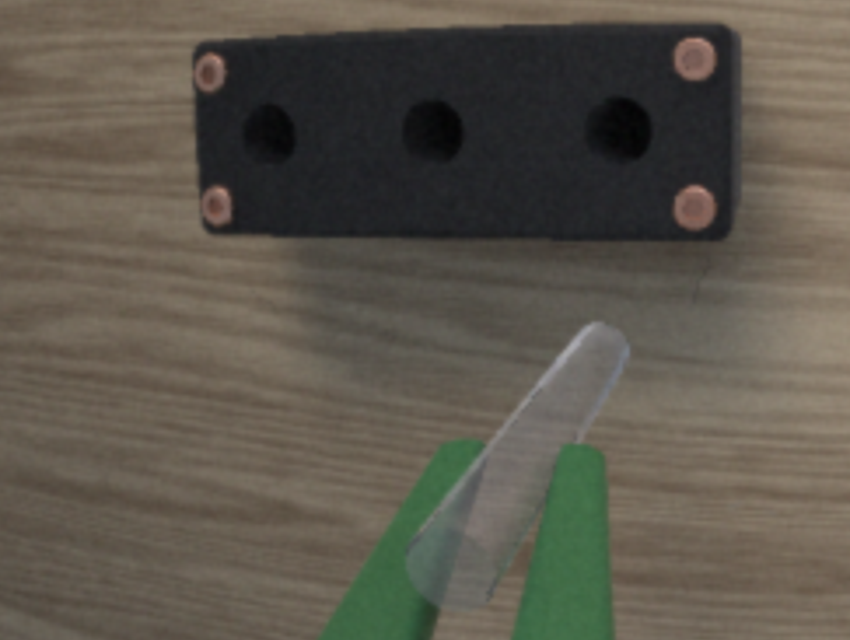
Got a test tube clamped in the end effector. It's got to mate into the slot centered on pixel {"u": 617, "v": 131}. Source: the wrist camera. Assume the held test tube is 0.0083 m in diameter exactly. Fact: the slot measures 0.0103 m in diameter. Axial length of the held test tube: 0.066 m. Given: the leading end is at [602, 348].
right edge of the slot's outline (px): [652, 130]
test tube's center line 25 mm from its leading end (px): [561, 407]
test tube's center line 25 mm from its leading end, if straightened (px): [566, 408]
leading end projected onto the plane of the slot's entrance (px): [610, 334]
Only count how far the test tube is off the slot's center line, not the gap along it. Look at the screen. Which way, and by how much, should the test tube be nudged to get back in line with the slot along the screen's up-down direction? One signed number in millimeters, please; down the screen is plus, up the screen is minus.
-30.9 mm
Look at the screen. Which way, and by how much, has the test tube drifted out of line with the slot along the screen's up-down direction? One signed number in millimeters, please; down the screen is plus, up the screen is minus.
+30.9 mm
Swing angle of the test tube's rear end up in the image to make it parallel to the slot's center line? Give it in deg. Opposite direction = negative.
0
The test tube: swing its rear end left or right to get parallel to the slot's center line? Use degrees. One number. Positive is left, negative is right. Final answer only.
-1
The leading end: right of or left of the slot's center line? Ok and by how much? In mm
2.1 mm left
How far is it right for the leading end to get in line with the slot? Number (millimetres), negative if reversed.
2.1
